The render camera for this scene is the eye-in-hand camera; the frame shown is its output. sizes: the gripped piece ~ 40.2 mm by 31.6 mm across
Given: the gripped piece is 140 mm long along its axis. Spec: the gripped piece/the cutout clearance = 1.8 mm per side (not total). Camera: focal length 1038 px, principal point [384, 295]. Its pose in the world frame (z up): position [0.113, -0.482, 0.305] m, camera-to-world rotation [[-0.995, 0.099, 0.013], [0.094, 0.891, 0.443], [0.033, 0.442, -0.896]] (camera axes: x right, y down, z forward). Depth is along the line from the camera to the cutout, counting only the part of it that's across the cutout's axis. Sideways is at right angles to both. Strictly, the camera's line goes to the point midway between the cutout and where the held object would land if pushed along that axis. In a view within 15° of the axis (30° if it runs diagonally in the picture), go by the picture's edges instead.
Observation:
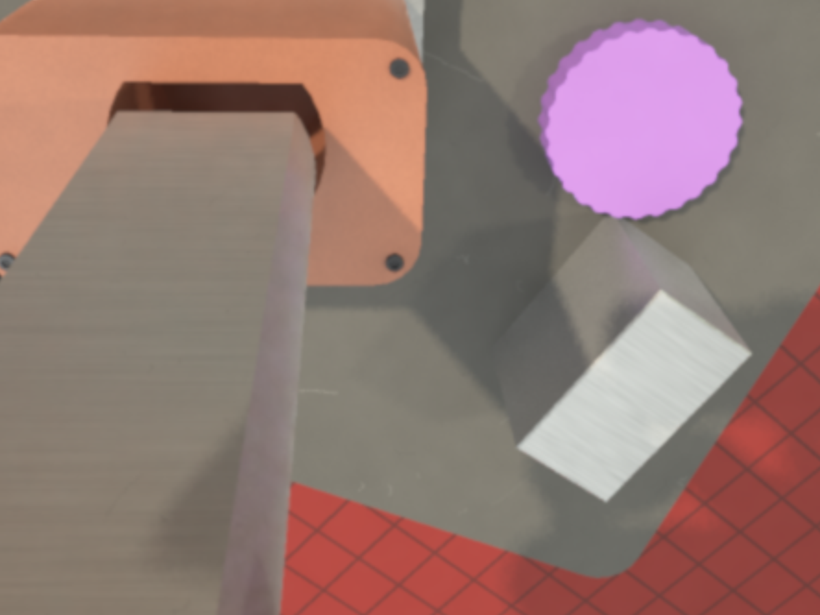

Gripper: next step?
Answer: It's lined up and straight, so push it straight in.
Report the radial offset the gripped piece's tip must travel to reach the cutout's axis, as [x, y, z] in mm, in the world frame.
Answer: [-0.1, -0.9, 0.0]
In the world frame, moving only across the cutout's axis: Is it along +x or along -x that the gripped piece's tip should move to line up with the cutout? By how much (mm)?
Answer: -x, 0.1 mm
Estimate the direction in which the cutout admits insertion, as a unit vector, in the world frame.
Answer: [0.00, 0.00, -1.00]
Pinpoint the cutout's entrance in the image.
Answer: [216, 147]
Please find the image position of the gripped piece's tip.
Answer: [210, 168]
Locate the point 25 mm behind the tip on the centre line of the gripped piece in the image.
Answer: [193, 217]
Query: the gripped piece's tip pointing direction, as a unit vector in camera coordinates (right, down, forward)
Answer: [-0.03, -0.44, 0.90]
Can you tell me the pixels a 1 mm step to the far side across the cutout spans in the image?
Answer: 4.7
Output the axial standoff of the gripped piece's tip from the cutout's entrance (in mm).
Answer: 10.4 mm
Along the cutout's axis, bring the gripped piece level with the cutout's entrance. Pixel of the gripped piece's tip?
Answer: [216, 151]
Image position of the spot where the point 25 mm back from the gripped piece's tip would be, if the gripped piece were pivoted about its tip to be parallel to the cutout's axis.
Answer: [193, 217]
